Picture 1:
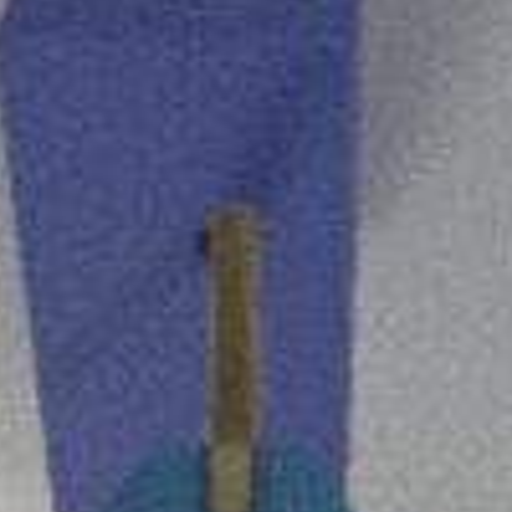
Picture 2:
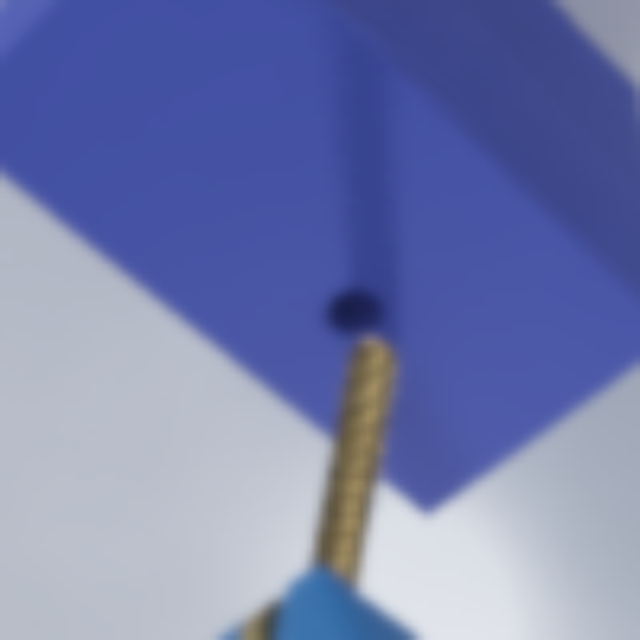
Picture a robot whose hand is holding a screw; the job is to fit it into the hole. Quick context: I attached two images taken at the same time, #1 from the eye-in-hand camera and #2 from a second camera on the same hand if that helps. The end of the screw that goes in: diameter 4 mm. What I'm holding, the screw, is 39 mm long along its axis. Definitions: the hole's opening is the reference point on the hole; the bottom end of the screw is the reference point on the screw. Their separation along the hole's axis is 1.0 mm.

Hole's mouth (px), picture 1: (224, 247)
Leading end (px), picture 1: (236, 223)
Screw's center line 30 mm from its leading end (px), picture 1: (235, 473)
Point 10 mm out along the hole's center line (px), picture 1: (214, 320)
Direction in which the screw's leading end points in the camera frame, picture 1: [-0.08, -0.62, 0.78]
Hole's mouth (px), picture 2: (355, 316)
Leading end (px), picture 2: (373, 356)
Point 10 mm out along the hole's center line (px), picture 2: (348, 389)
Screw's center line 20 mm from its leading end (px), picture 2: (343, 524)
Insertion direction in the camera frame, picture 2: [0.00, -0.62, 0.79]
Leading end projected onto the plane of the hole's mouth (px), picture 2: (374, 349)
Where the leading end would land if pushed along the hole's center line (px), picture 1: (237, 216)

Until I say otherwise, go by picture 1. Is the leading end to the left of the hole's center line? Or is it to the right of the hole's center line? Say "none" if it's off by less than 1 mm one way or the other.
none

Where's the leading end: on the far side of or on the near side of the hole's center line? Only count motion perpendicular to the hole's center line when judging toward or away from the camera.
Near side

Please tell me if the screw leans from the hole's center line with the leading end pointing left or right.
Left

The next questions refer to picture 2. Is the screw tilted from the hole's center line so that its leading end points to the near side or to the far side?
Near side

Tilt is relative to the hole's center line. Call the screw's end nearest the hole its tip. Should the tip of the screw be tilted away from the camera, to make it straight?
Yes
